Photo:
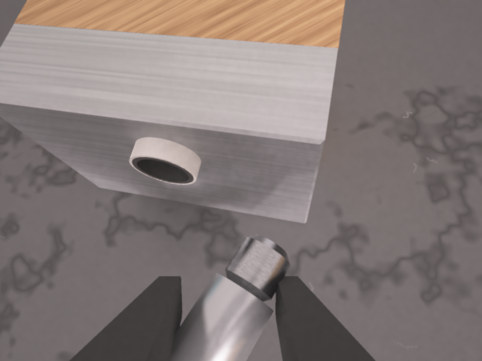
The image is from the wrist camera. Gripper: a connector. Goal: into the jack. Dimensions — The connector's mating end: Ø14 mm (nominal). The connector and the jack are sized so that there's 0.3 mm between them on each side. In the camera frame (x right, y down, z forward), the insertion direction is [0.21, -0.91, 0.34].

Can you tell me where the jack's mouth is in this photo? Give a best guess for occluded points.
(163, 171)
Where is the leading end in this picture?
(271, 245)
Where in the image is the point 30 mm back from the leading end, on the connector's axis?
(208, 350)
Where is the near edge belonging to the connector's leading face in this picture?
(274, 242)
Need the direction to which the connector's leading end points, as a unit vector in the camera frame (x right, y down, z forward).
[0.53, -0.78, 0.32]
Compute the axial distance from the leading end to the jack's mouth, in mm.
13.0 mm
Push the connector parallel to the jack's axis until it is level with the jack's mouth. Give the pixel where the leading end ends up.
(279, 200)
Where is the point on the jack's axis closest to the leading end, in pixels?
(148, 215)
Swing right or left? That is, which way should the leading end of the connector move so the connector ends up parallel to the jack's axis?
Left
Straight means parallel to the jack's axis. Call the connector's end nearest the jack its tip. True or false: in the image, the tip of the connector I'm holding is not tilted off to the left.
True
